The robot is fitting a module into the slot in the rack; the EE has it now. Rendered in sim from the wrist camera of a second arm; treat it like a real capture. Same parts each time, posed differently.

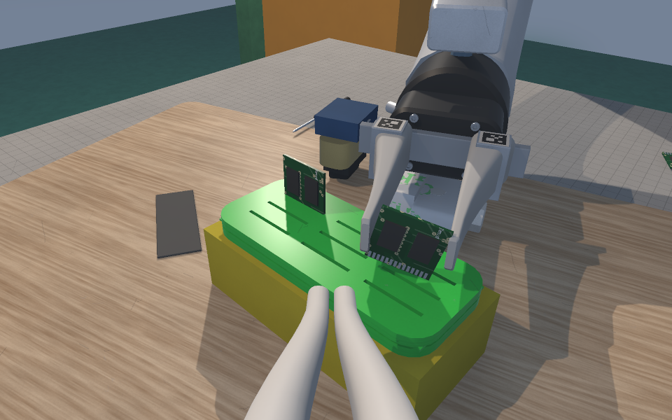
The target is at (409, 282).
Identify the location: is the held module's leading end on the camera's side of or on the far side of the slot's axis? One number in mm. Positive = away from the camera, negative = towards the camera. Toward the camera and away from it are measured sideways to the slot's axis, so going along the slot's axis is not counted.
+4.4
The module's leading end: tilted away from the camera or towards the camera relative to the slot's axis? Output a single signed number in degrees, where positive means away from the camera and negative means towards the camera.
+8
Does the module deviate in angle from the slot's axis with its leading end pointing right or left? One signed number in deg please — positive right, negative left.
-12
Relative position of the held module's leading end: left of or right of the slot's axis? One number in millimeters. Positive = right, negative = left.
-6.6
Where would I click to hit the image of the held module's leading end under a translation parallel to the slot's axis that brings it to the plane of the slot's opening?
(395, 273)

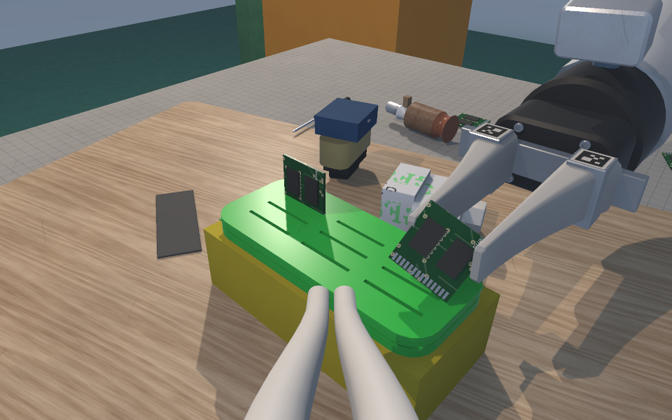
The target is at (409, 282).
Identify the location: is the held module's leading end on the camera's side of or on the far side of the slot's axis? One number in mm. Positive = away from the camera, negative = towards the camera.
-5.4
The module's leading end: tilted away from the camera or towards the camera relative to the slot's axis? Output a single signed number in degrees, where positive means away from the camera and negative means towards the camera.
-21
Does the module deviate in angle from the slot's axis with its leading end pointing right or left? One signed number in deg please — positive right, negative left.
-28
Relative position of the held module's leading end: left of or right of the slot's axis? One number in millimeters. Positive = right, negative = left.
+2.9
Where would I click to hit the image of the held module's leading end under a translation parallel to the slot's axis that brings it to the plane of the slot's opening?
(415, 292)

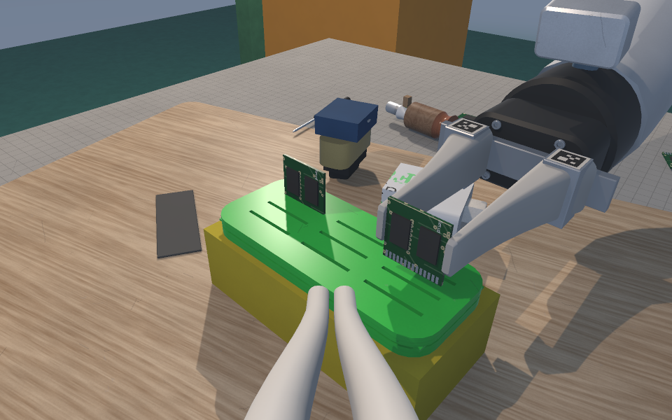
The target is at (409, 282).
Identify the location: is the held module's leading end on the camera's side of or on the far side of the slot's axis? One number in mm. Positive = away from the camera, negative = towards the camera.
0.0
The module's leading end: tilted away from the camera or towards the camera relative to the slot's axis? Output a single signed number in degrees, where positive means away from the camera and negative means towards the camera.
0
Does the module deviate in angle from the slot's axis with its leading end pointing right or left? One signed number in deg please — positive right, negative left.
0
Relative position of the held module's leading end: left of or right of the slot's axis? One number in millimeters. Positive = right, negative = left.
0.0
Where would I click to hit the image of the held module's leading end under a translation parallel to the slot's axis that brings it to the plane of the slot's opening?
(409, 282)

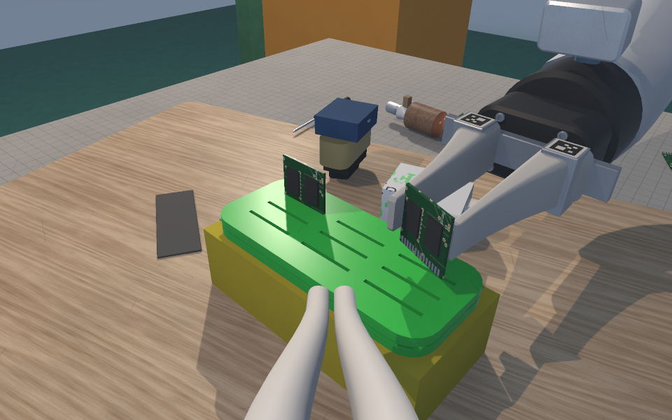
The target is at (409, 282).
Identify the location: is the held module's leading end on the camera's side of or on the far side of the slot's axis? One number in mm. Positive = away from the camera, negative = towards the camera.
+6.3
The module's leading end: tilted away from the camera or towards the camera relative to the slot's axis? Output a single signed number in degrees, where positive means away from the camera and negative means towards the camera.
0
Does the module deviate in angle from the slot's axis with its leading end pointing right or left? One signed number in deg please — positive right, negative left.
0
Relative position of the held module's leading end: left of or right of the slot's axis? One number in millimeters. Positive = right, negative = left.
+3.1
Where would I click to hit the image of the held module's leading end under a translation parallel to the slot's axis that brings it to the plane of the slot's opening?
(418, 274)

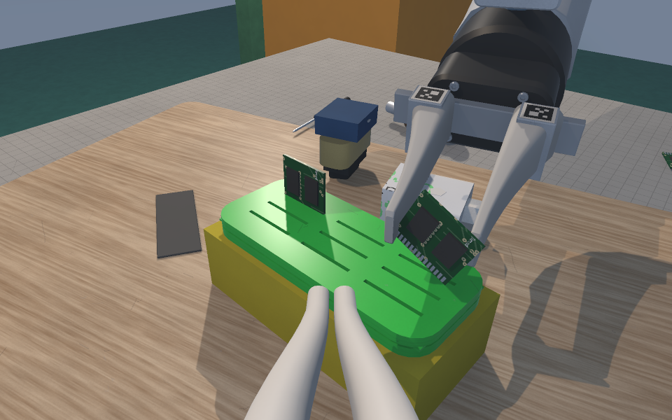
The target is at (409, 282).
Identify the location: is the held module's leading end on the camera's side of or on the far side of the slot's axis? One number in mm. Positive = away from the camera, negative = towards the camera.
-2.5
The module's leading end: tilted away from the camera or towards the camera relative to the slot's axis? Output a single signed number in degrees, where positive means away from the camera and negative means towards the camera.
+17
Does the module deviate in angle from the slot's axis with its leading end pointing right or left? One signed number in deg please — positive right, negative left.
-20
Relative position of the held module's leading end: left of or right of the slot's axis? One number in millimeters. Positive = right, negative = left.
+2.4
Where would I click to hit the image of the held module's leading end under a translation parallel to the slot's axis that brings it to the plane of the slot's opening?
(414, 287)

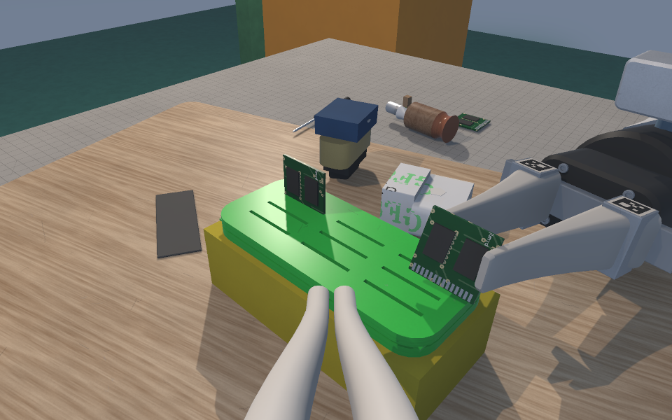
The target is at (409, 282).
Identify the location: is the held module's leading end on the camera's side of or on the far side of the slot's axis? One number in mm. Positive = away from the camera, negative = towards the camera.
-5.8
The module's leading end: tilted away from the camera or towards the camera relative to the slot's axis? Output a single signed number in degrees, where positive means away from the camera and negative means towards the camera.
-14
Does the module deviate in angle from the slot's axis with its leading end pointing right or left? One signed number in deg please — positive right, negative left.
-12
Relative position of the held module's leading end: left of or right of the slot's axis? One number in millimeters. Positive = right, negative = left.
+12.7
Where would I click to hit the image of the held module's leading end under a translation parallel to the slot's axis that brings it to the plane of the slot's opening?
(438, 297)

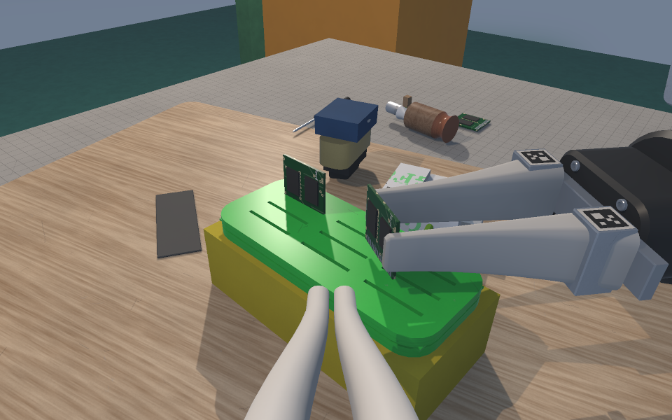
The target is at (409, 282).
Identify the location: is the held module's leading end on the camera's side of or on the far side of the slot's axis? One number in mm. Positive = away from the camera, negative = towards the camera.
+8.2
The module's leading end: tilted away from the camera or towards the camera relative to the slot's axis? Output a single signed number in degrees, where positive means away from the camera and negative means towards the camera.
+2
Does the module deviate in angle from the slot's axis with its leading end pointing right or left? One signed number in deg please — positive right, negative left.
+1
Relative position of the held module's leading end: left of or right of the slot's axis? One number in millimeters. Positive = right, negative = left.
-14.3
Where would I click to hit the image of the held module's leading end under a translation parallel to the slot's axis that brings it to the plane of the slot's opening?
(378, 266)

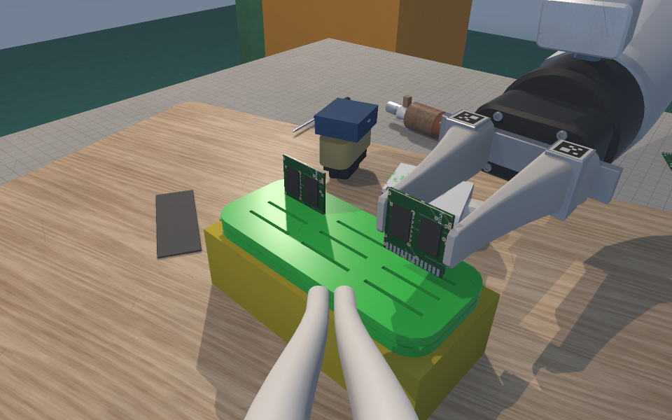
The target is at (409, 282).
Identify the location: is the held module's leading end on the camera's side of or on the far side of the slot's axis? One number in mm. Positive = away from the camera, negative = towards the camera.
+0.1
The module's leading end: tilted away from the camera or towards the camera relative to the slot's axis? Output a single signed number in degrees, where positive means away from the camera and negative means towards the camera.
0
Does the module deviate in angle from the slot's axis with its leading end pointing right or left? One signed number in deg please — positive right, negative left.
0
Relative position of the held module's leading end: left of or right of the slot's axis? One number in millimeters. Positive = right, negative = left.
-0.1
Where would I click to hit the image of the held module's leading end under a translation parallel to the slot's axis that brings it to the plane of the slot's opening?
(409, 282)
